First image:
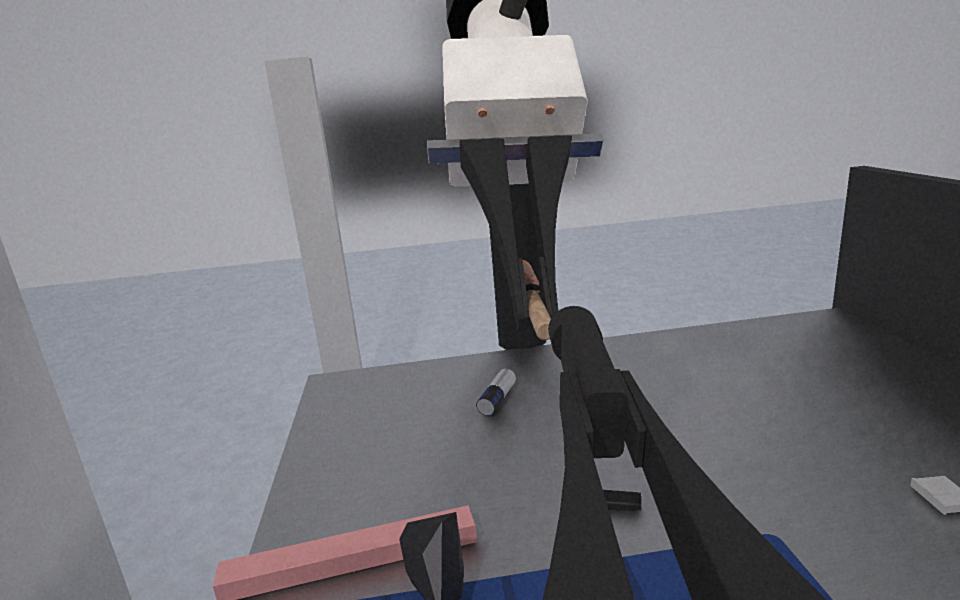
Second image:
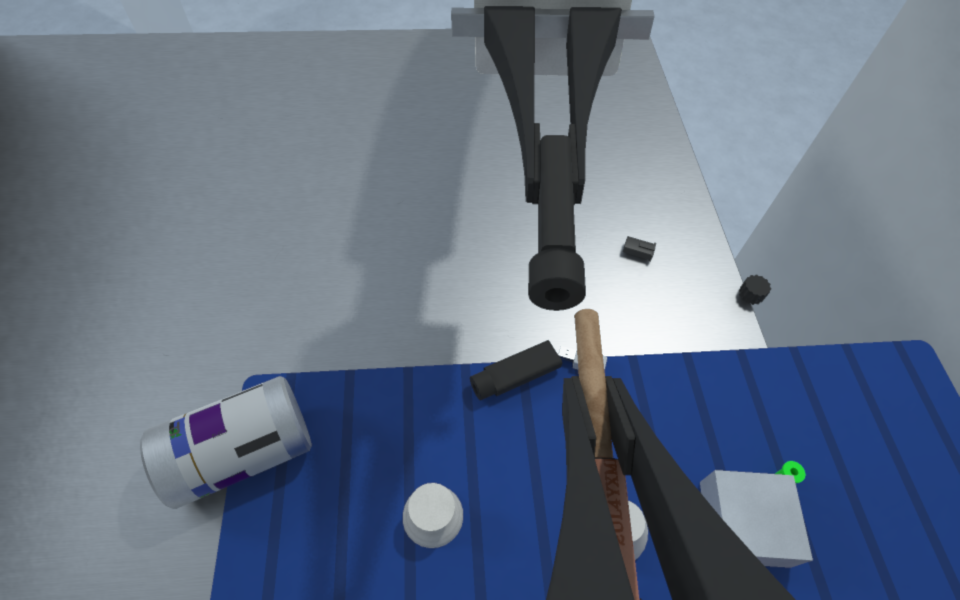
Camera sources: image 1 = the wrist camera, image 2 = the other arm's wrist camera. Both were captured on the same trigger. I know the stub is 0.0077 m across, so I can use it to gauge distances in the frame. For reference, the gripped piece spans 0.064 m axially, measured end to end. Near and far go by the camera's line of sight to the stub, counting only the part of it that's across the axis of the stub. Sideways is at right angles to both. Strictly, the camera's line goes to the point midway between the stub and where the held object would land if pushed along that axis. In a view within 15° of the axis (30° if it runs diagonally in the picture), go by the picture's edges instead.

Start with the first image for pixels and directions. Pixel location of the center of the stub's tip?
(546, 331)
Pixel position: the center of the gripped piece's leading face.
(572, 327)
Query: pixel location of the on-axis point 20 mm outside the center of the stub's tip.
(554, 350)
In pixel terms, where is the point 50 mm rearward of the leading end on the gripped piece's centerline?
(596, 398)
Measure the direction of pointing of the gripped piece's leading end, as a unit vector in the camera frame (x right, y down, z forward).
[0.00, -0.37, 0.93]
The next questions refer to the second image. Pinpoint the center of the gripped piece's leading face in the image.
(557, 295)
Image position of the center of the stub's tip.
(586, 313)
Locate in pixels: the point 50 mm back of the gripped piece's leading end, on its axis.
(554, 184)
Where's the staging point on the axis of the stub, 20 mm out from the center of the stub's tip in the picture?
(581, 260)
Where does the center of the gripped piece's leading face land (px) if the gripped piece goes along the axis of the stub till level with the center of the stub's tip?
(557, 309)
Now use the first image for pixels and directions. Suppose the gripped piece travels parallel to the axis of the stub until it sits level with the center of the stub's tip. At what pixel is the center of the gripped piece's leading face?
(570, 323)
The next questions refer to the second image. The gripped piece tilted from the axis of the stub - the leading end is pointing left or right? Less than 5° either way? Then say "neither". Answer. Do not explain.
neither
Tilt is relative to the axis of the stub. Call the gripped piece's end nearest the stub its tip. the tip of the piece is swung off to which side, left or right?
left
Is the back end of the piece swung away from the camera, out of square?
Yes
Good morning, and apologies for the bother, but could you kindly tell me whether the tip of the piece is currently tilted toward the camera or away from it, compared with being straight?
Toward
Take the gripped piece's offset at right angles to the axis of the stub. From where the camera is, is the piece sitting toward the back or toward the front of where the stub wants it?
front
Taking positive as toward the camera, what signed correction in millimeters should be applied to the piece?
-4.1 mm
